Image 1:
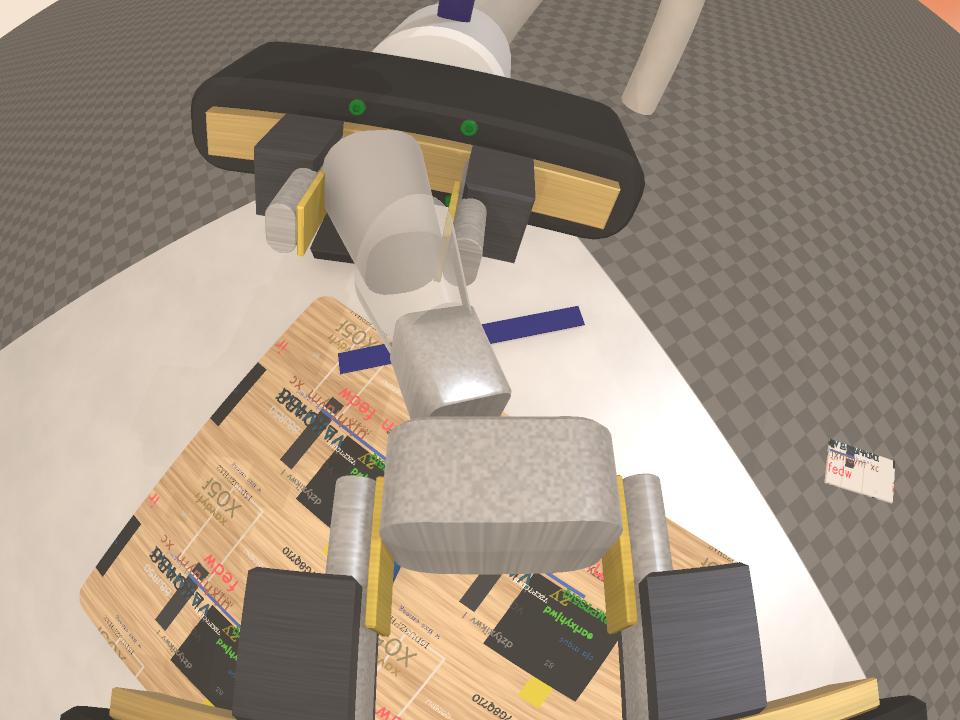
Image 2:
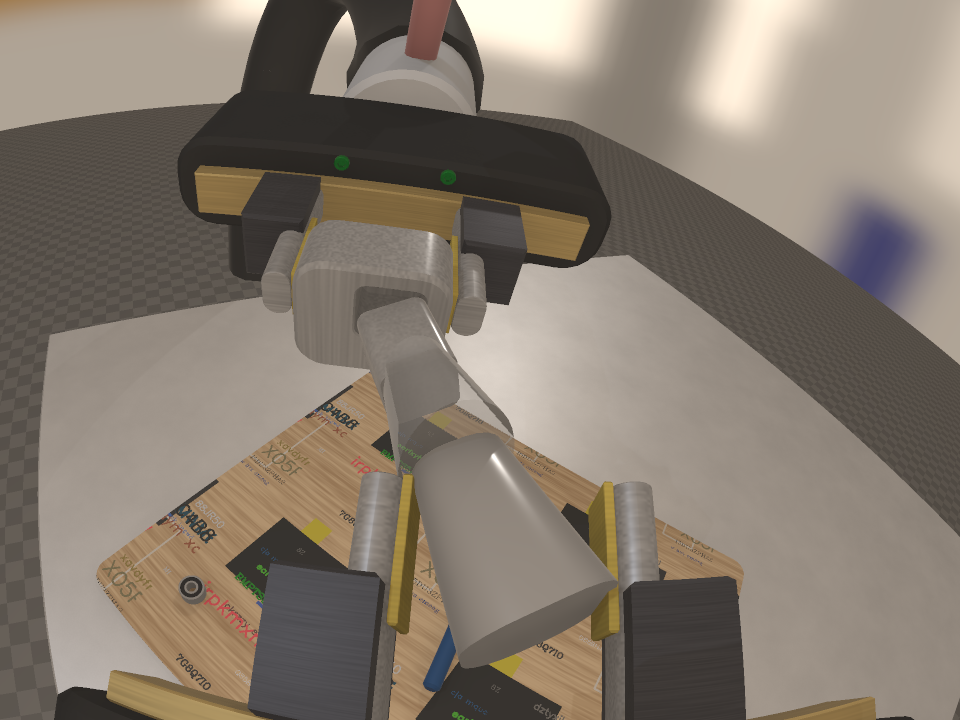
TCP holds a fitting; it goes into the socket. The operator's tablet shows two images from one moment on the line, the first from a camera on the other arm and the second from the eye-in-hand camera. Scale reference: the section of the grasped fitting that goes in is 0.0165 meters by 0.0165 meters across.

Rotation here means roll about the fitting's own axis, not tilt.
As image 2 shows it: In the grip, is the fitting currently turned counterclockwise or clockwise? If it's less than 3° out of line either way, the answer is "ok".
ok
